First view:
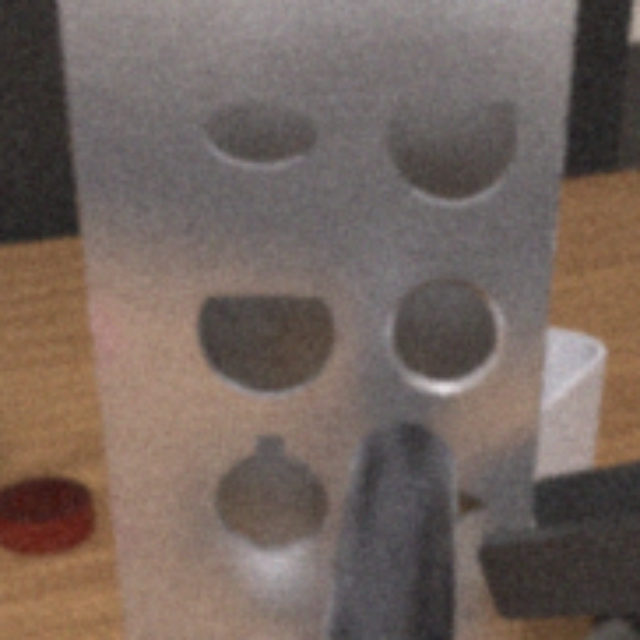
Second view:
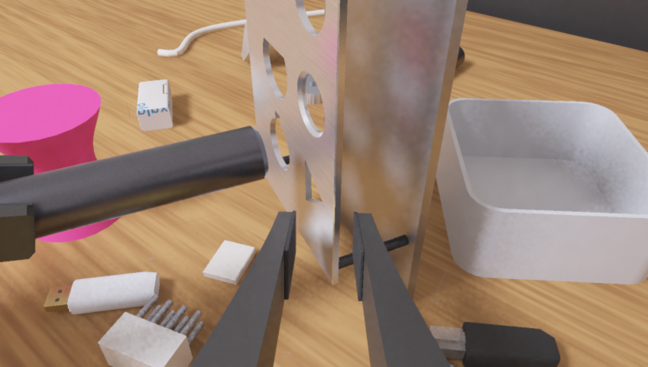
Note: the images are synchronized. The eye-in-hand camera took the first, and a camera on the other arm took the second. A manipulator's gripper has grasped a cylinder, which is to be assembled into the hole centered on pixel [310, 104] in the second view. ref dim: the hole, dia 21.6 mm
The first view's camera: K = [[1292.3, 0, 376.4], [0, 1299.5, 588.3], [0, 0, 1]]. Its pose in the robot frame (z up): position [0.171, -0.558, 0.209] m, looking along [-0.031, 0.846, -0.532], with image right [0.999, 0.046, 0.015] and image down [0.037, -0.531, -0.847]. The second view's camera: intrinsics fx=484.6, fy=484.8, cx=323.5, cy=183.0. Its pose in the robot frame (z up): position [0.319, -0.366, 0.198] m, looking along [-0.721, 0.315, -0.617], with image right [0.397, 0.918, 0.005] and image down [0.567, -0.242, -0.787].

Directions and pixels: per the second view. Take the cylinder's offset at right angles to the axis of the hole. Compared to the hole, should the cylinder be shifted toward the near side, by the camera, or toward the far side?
Toward the near side, 18 mm.
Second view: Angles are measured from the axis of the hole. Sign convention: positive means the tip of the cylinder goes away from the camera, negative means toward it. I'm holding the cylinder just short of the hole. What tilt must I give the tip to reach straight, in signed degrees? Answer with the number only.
3
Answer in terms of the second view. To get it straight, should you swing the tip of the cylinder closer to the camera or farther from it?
farther
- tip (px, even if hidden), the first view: (404, 465)
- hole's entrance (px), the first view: (445, 337)
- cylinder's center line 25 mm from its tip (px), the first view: (398, 530)
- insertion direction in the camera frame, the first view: [0.01, -0.53, 0.85]
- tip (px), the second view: (261, 151)
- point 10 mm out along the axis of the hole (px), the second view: (284, 110)
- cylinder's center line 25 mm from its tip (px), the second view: (197, 167)
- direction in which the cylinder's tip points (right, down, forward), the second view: [0.92, -0.25, 0.29]
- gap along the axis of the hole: 17 mm
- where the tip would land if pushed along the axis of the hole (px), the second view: (302, 141)
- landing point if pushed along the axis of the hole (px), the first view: (403, 428)
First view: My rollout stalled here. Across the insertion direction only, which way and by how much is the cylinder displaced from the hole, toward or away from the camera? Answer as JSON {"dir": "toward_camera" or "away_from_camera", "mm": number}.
{"dir": "away_from_camera", "mm": 20}
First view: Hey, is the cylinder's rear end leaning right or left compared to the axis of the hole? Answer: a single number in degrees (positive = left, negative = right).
3
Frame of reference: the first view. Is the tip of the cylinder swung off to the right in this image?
Yes.
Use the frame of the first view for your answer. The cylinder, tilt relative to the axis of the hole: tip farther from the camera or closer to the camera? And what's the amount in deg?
1° closer
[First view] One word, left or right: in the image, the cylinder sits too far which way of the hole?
left
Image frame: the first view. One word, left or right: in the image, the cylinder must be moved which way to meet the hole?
right
